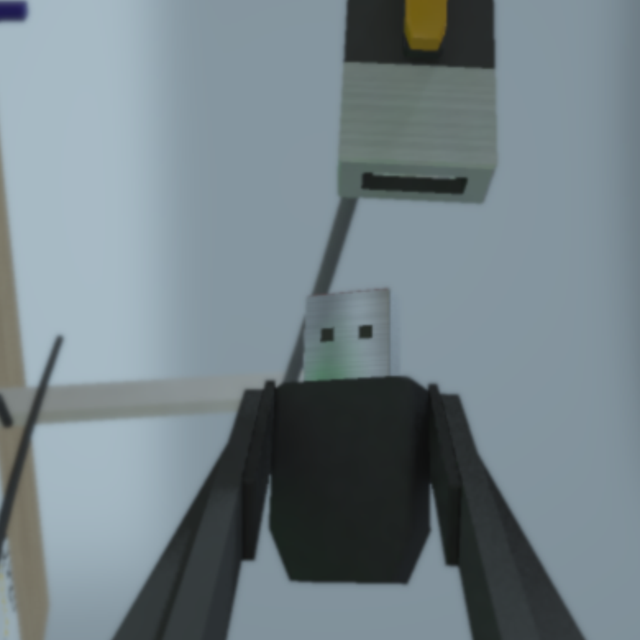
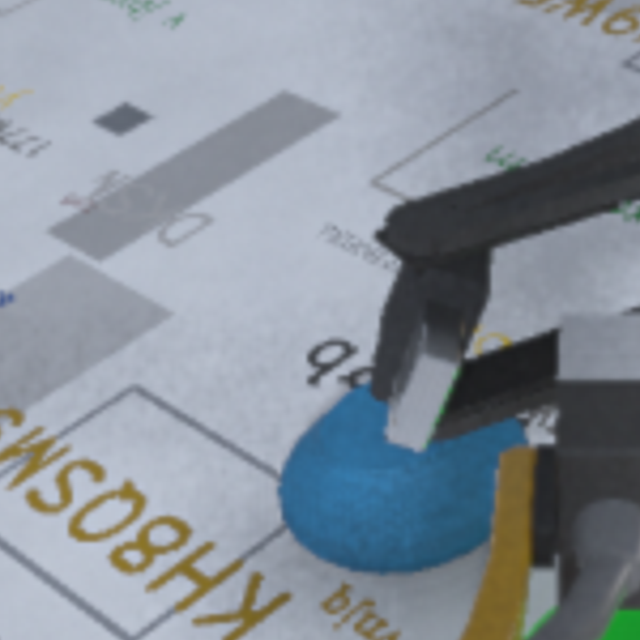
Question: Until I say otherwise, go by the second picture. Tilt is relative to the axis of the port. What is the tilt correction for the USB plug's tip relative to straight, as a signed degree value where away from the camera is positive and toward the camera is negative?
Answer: -2°
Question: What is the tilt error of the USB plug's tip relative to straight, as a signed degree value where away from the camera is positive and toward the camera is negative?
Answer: +2°
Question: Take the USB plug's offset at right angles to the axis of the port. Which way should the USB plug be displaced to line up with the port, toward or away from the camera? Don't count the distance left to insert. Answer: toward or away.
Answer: toward
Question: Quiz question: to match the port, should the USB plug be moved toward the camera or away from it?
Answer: Toward it
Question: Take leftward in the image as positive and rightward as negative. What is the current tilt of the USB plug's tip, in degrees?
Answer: -2°
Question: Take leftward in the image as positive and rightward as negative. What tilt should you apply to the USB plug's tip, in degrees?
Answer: 2°
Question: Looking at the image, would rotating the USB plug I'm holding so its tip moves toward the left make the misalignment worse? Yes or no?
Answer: No
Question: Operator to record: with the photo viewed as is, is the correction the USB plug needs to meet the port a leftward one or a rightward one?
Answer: Rightward
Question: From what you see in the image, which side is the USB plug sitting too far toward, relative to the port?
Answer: The left
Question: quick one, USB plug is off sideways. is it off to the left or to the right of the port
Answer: to the left
